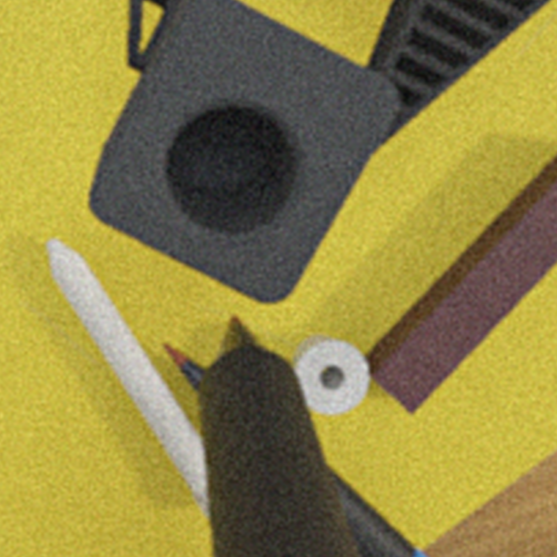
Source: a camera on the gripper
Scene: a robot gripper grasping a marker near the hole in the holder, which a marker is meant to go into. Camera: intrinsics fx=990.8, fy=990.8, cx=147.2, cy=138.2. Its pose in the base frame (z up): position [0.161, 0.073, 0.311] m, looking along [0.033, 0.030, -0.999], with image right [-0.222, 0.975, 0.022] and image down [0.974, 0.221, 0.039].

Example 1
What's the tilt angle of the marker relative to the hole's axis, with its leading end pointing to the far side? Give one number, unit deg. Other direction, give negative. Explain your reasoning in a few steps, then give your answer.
If it were straight, the marker would be seen about 21° from end-on
It's seen about 21° from end-on
Its tail end leans 21 - 21 = 0°
Final answer: 0

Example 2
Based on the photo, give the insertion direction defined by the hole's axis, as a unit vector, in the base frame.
[-0.15, 0.00, -0.99]

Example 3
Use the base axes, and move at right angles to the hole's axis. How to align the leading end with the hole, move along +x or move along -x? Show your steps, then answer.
Move right ≈ 6.0 mm, along [-0.46, 0.89, 0.07]
Move to the far side ≈ -26.5 mm, along [0.88, 0.46, -0.13]
x: 6.0 × -0.46 + -26.5 × 0.88 = -26.1 mm
Final answer: -x

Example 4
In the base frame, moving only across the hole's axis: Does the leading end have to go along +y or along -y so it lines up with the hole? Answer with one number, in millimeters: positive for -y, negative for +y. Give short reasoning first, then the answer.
Move right ≈ 6.0 mm, along [-0.46, 0.89, 0.07]
Move to the far side ≈ -26.5 mm, along [0.88, 0.46, -0.13]
y: 6.0 × 0.89 + -26.5 × 0.46 = -6.9 mm
Final answer: 6.9

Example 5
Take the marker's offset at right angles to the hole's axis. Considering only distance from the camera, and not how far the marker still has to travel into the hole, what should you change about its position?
Move it closer to the camera

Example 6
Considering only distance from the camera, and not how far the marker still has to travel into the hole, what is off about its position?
It is too far from the camera

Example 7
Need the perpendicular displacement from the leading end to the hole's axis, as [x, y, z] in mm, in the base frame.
[-26.0, -6.9, 3.8]

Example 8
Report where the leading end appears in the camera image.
(234,318)

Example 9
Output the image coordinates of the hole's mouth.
(231,172)

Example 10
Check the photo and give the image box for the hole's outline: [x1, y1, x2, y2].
[165, 107, 296, 236]

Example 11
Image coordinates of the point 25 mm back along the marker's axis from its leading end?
(245,374)

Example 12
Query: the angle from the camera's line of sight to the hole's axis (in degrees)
13

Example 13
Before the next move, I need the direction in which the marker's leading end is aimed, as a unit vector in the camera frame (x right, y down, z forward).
[0.01, -0.18, 0.98]

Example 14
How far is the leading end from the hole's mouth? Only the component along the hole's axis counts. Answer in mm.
Can't tell exactly when looking along the axis: roughly 0 to 5 mm. A look from the side would help.

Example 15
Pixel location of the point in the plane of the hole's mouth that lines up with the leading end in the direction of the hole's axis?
(233,317)
